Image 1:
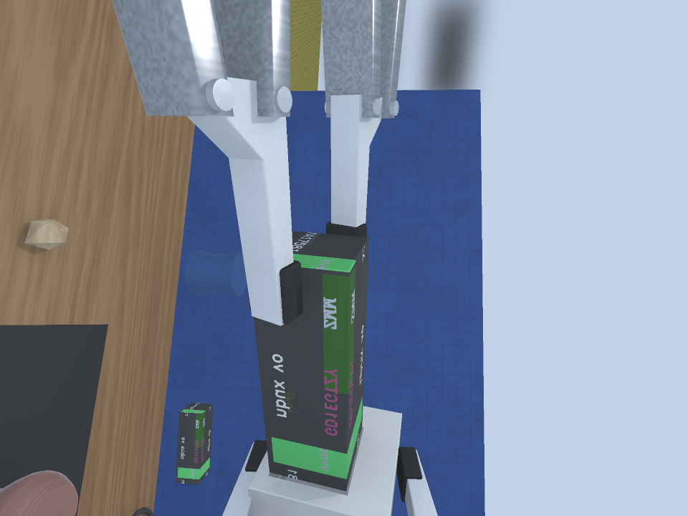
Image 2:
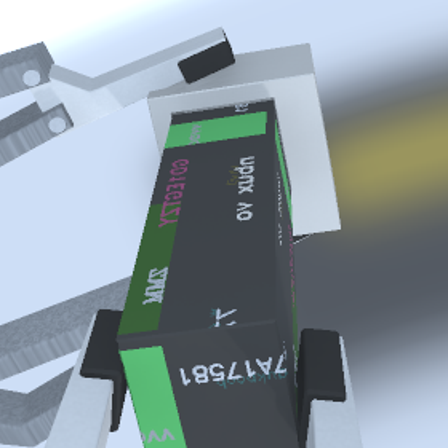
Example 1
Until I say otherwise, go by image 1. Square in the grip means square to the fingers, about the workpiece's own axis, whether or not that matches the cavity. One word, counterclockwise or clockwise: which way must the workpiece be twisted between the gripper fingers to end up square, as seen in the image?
clockwise
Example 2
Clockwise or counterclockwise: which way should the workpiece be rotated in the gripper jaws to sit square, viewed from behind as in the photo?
Clockwise
